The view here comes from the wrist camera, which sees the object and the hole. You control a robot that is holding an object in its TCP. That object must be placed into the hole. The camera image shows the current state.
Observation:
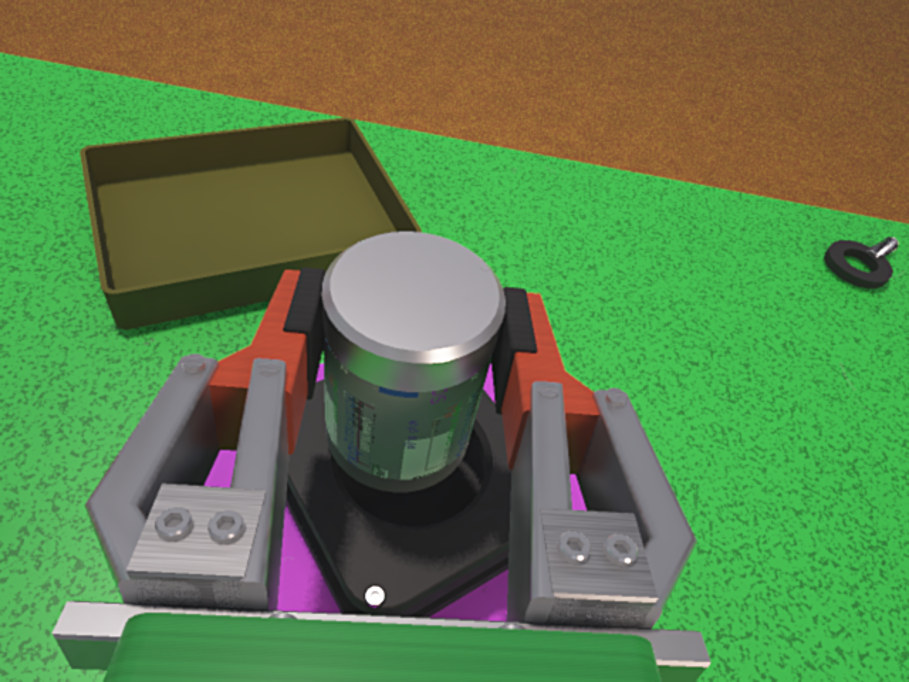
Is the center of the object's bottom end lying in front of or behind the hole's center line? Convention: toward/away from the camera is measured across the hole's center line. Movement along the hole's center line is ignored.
behind
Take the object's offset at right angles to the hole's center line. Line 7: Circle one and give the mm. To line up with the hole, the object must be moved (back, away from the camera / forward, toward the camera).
Forward, toward the camera, 5.1 mm
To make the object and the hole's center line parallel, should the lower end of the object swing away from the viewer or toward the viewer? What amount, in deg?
0 degrees
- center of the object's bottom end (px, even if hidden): (398, 431)
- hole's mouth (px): (413, 453)
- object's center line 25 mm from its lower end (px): (403, 385)
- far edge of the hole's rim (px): (420, 394)
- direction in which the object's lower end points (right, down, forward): [-0.13, 0.64, 0.75]
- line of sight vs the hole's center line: 32 degrees
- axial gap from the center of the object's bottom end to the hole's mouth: 4.3 mm
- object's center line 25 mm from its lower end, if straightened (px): (403, 385)
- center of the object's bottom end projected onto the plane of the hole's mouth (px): (397, 438)
